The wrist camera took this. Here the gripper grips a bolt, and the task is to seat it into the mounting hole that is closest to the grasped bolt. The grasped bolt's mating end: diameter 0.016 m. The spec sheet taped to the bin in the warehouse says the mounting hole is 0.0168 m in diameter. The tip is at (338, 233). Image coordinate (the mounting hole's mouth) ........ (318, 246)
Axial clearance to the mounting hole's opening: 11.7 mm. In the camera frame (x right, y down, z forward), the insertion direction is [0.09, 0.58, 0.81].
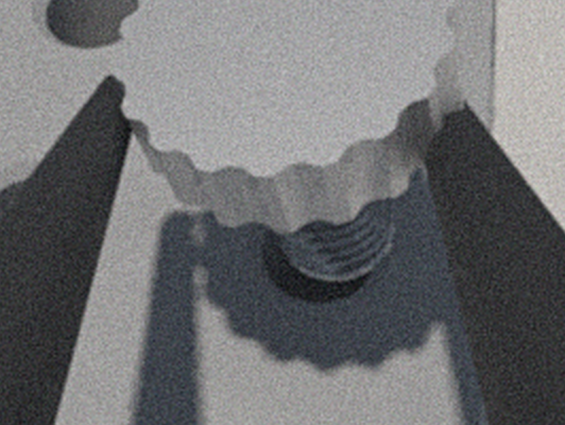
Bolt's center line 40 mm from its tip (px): (282, 45)
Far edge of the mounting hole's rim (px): (322, 200)
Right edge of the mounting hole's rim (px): (375, 252)
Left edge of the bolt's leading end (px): (286, 234)
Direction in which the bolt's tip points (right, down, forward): [0.29, 0.56, 0.77]
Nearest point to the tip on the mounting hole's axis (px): (321, 203)
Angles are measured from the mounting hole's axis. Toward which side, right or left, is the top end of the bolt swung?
left
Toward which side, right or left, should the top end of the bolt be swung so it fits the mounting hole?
right
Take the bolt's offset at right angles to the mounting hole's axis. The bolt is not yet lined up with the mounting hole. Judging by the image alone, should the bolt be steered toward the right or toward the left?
Toward the left
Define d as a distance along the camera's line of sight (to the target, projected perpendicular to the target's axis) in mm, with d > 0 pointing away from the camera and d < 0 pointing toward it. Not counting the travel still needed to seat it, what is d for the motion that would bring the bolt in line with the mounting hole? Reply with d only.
4.8
